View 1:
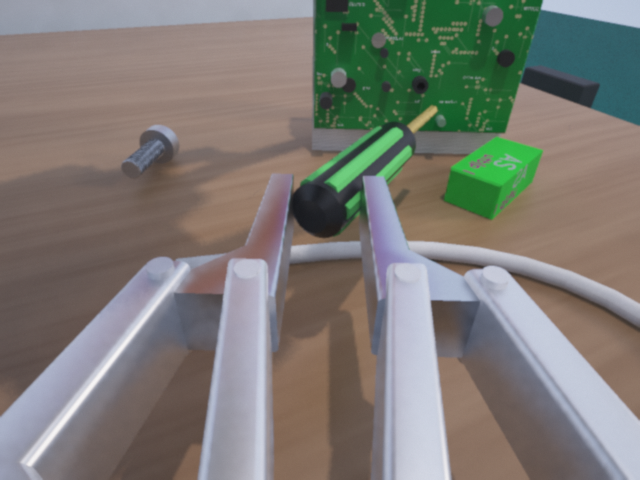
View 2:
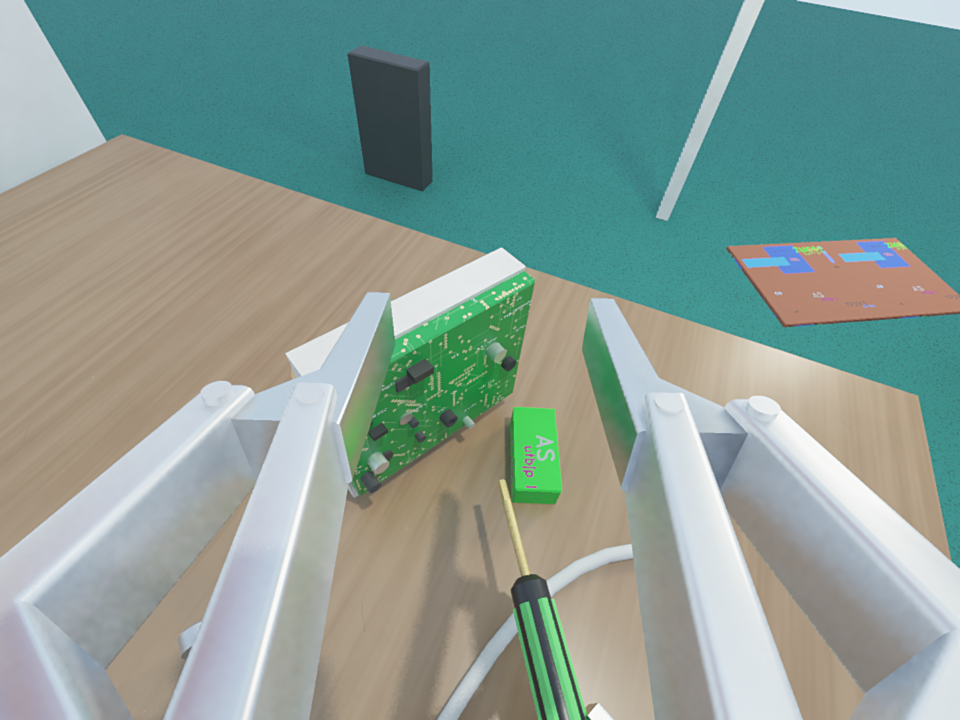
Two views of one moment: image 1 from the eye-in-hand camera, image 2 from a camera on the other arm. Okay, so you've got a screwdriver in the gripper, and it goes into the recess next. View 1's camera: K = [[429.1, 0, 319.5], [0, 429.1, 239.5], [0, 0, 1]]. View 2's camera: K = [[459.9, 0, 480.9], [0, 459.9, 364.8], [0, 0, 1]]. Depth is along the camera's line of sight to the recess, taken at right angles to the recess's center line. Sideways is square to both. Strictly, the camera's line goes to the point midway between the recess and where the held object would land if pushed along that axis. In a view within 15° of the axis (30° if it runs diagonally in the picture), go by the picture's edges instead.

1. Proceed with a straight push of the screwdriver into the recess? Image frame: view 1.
Not yet. Tilt the screwdriver's tail end 20.5° right and 19.2° farther from the camera, pivoting on its tip. Shift the screwdriver 2.7 mm farther from the camera. Then slide it straight in.
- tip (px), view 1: (433, 109)
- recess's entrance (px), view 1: (420, 86)
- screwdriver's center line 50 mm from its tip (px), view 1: (390, 147)
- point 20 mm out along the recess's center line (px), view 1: (428, 99)
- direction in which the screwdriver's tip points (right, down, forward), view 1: [0.48, -0.48, 0.74]
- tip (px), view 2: (501, 480)
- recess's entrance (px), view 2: (451, 422)
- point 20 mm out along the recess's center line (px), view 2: (477, 450)
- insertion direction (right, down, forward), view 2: [-0.64, -0.63, 0.44]
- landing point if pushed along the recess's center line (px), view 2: (449, 422)
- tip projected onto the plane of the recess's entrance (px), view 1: (417, 82)
